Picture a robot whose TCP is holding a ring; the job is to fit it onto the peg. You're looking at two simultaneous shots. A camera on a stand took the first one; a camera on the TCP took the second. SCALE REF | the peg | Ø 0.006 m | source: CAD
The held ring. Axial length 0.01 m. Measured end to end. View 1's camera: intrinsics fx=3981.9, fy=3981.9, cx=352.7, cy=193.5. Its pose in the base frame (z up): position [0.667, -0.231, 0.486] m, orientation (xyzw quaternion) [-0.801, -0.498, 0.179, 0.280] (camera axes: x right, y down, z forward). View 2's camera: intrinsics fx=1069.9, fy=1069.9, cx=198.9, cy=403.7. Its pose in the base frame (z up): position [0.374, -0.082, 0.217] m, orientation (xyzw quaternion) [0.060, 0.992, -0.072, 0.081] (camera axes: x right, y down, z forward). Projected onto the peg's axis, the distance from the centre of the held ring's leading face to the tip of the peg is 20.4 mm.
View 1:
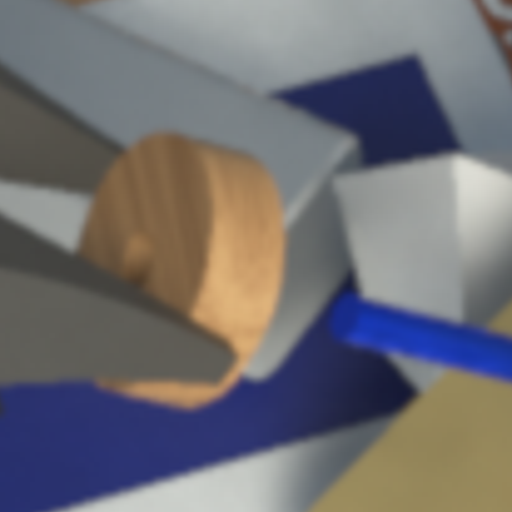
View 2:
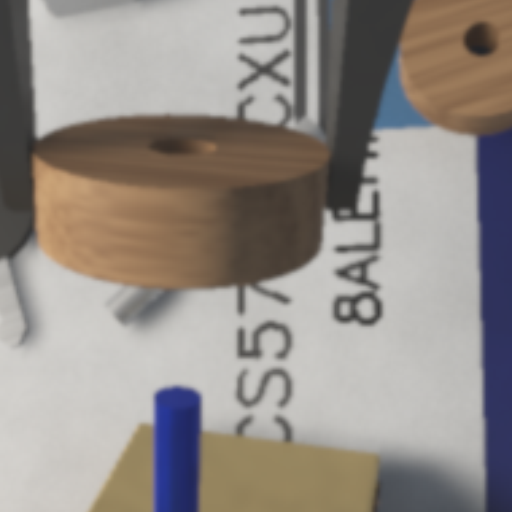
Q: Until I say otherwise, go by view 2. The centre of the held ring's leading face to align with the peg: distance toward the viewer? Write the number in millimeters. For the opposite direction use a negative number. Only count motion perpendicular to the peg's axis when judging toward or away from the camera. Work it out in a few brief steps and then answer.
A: View 2: leading end at (180, 238), peg at (177, 396)
View 1: leading end at (211, 278), peg at (345, 317)
Let g be the gap along the axis, d the offset away from view 2's camera, and s the offset to the right in view 2
s ≈ 0.0 mm
In view 2 it looks 17.9 mm out along the axis: 0.89 g + 0.46 d = 17.9
In view 1 it looks -0.5 mm across the axis (down is positive): 0.85 d - 0.53 s = -0.5
Solving: g = 20.4 mm, d = -0.6 mm
So: -0.6
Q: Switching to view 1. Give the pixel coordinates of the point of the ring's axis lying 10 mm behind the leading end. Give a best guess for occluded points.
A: (142, 260)
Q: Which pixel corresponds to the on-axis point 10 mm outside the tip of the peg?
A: (279, 300)
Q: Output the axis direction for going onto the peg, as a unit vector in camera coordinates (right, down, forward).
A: [0.81, 0.22, 0.54]
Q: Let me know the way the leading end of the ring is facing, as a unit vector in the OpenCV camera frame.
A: [0.81, 0.22, 0.54]
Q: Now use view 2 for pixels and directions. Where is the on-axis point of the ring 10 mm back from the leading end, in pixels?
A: (181, 150)
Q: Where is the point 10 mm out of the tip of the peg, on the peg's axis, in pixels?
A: (179, 321)
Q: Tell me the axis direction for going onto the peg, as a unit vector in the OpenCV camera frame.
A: [-0.02, 0.89, 0.46]
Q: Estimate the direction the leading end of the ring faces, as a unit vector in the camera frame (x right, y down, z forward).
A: [-0.02, 0.89, 0.46]
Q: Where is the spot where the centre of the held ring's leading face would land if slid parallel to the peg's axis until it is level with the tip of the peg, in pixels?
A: (178, 399)
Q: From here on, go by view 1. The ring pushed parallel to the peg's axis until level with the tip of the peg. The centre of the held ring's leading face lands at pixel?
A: (347, 313)
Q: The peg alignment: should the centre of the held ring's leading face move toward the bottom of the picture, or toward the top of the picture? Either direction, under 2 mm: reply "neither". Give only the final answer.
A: neither
